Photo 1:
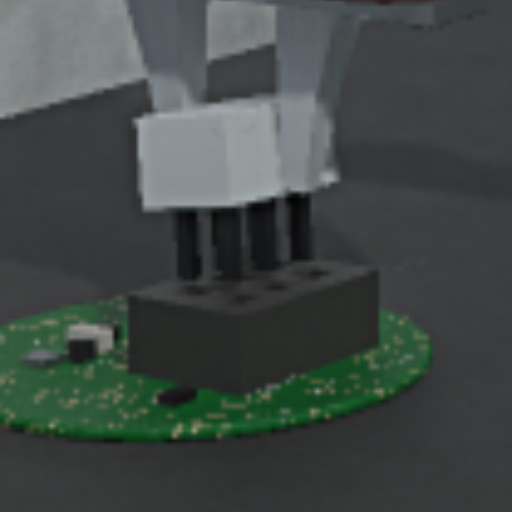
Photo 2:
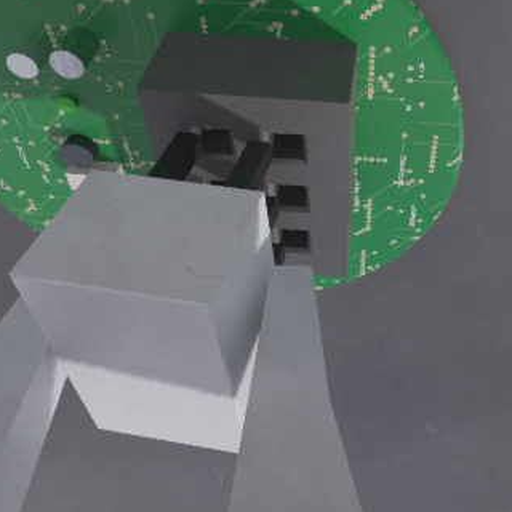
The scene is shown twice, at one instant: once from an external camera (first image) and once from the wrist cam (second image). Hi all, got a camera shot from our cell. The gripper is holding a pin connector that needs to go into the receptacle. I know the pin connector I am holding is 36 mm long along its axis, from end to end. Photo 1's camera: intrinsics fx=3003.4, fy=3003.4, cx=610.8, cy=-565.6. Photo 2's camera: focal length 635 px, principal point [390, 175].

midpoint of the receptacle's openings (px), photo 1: [254, 281]
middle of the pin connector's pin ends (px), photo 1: [247, 269]
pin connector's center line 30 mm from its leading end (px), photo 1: [236, 131]
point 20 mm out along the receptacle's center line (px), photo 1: [253, 189]
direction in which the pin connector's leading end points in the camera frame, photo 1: [0.09, 0.99, -0.14]
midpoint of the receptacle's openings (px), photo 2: [256, 196]
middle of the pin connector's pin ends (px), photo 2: [235, 198]
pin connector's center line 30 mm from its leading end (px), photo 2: [162, 342]
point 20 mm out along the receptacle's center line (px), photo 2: [232, 288]
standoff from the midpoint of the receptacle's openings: 2 mm
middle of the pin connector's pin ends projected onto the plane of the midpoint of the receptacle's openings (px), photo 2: [238, 190]
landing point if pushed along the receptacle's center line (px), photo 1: [247, 278]
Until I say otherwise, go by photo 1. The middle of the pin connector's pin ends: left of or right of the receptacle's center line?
left
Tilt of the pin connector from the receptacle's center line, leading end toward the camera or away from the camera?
toward
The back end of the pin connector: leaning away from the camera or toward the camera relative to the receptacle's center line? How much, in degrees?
away, 7°
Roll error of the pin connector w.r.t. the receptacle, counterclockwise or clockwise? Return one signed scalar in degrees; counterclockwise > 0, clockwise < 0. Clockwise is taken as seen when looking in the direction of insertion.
+3
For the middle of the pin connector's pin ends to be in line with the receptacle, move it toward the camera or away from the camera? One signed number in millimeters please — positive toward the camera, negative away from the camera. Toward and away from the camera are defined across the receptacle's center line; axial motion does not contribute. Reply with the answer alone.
+3
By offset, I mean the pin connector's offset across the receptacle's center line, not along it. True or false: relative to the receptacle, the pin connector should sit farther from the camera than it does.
False
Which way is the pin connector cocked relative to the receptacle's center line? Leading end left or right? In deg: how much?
right, 4°
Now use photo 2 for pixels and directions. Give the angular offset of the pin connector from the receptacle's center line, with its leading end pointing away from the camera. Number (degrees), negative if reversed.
+1
